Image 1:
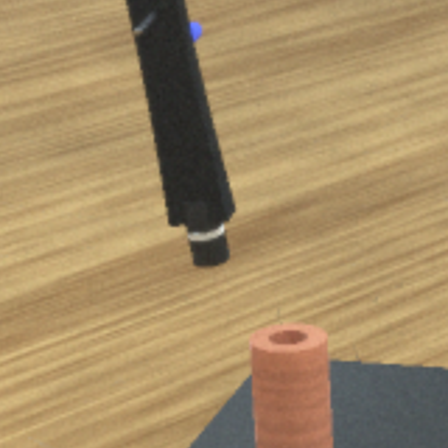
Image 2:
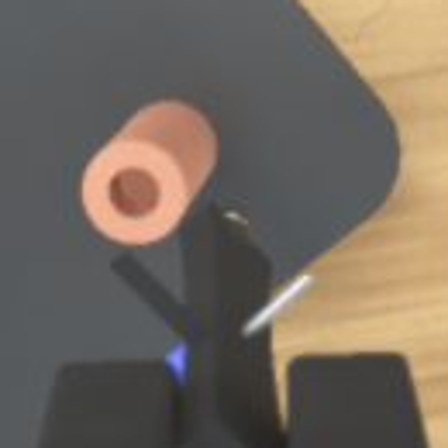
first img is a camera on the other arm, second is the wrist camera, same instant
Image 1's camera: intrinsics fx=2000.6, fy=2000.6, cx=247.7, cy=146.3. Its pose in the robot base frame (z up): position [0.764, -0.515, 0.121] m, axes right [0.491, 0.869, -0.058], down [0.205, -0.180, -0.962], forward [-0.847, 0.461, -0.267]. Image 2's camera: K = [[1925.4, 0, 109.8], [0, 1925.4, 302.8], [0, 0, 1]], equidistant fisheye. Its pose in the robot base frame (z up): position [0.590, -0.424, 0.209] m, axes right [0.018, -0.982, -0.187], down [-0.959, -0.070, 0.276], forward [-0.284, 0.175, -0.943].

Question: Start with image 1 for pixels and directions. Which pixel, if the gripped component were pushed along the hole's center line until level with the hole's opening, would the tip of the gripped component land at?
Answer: (218, 357)

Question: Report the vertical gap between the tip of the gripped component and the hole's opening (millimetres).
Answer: 13.4

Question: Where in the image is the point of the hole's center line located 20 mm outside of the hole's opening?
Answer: (280, 194)

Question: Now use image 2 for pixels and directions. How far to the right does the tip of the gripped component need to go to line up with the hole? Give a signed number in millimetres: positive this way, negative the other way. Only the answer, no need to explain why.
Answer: -10.9

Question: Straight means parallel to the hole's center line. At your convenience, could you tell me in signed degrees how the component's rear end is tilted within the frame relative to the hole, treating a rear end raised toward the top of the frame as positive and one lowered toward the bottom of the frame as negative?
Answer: -2°

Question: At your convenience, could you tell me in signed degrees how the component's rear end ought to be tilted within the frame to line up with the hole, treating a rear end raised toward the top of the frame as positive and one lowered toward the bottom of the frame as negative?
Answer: +2°

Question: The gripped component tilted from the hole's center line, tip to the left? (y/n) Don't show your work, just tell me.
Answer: yes

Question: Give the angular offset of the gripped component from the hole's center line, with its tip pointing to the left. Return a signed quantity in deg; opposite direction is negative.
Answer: 8

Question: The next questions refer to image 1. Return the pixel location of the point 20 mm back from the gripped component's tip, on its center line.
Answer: (180, 115)

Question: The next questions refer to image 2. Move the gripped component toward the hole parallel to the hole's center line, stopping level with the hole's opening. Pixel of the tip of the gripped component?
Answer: (242, 195)

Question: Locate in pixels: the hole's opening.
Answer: (133, 192)

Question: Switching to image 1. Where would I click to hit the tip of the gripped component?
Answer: (212, 260)

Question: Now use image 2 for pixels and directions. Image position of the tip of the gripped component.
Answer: (224, 227)

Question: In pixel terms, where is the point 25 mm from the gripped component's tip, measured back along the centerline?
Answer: (228, 311)

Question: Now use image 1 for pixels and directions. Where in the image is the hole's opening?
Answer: (288, 337)

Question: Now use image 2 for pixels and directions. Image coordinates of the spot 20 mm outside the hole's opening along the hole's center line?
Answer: (94, 242)

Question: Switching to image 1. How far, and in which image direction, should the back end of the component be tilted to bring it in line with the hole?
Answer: 8° to the right

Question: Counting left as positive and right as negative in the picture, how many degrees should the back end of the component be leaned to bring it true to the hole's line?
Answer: -8°

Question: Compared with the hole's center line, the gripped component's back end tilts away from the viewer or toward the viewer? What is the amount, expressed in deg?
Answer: 3 degrees toward

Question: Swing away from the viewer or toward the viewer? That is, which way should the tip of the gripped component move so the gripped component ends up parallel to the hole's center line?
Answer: toward
